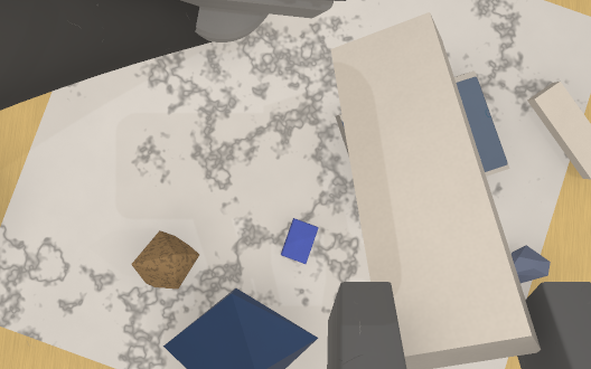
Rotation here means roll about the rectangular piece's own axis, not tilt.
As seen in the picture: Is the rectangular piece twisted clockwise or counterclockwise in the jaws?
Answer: counterclockwise

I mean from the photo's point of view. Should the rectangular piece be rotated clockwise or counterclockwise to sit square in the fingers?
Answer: clockwise
